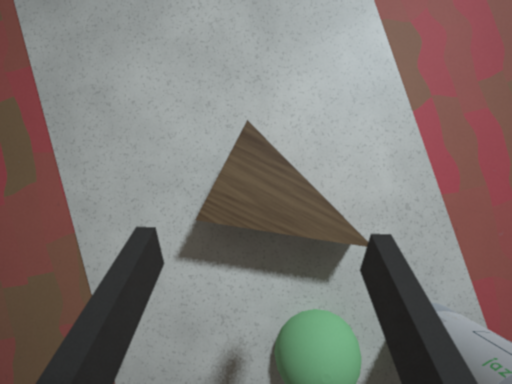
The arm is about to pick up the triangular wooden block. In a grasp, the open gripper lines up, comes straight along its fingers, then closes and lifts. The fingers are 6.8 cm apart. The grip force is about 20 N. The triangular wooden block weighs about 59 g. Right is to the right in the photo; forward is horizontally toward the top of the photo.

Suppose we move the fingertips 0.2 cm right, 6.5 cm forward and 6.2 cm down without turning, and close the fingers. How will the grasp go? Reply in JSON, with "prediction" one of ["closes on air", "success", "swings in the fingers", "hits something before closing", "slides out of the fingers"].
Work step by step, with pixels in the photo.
Open fingertips: (206, 115) and (324, 118)
Their height above the table: 2.8 cm
Way in: clear.
The fingers overlap it by 1.4 cm from their tips.
They meet a corner or a slope.
That's too steep for friction to hold.
Answer: {"prediction": "slides out of the fingers"}
